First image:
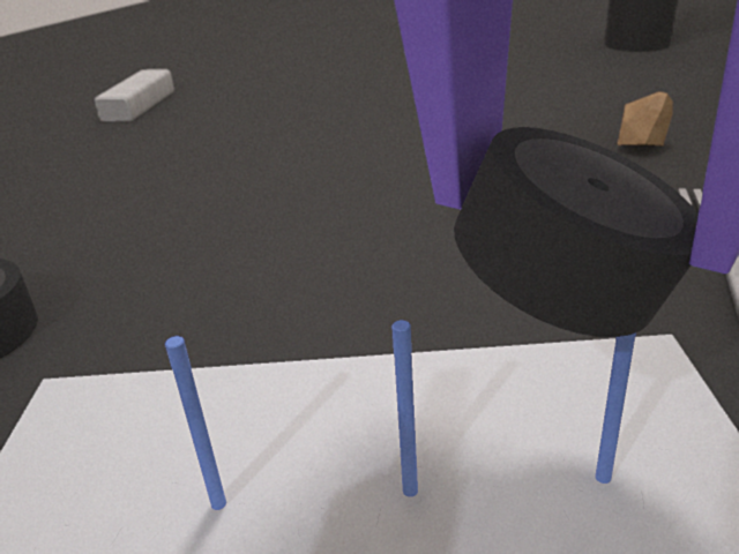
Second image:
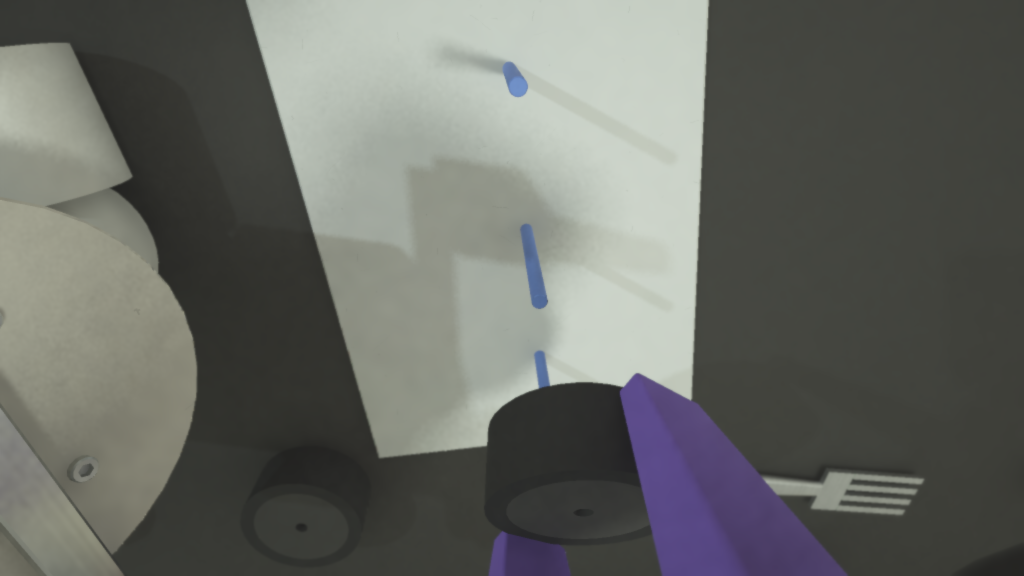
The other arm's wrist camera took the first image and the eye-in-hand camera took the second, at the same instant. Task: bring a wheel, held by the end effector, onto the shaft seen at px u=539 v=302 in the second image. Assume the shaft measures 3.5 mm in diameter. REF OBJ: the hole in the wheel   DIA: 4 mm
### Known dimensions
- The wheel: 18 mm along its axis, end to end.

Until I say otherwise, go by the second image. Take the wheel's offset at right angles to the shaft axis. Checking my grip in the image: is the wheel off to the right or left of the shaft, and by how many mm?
Right, 2.4 mm
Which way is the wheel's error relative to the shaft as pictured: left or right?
Right
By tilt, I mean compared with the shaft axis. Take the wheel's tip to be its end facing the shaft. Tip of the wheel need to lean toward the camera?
No
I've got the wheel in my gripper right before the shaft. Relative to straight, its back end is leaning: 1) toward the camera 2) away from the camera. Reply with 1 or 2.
2
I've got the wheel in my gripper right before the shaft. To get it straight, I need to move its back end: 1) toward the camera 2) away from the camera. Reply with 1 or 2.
1
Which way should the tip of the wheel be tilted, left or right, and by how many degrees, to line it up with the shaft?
Left, 7 degrees
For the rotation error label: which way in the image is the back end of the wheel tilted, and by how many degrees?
Left, 7°
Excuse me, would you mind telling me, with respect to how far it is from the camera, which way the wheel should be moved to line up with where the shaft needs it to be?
Nearer the camera
